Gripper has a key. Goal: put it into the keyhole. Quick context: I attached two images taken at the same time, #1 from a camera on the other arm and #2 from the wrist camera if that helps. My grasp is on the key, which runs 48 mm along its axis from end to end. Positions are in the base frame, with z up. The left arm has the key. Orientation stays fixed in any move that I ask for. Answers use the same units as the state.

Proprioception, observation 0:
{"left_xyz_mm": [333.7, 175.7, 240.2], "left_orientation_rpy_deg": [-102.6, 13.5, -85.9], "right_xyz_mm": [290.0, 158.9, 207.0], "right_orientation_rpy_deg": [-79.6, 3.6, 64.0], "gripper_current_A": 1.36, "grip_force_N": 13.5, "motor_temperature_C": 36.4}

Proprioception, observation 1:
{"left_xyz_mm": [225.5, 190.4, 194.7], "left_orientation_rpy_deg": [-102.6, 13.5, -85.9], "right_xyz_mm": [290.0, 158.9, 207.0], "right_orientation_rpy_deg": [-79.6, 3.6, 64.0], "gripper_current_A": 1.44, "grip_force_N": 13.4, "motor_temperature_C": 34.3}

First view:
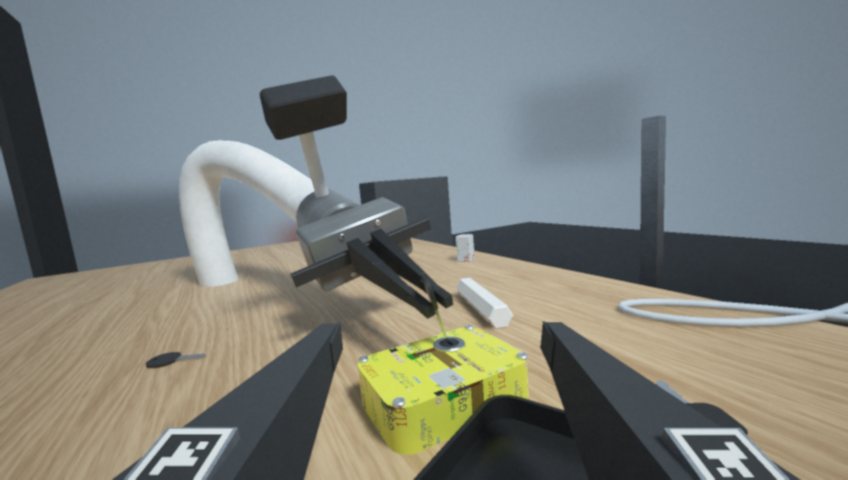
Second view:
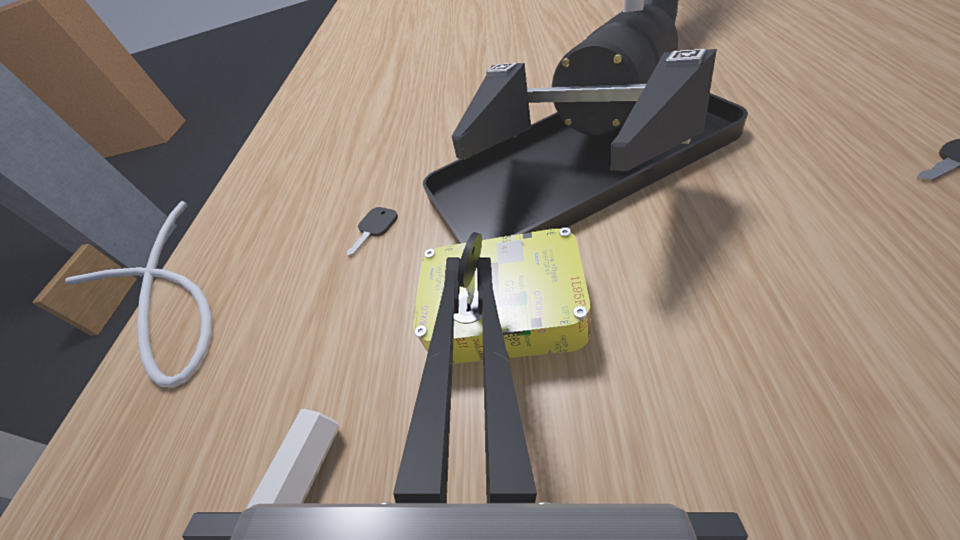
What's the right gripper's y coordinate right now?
158.9
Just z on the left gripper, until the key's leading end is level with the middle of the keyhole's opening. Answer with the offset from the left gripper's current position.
[0.0, 0.0, -2.7]
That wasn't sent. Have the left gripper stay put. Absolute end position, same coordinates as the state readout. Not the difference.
[225.5, 190.4, 194.7]
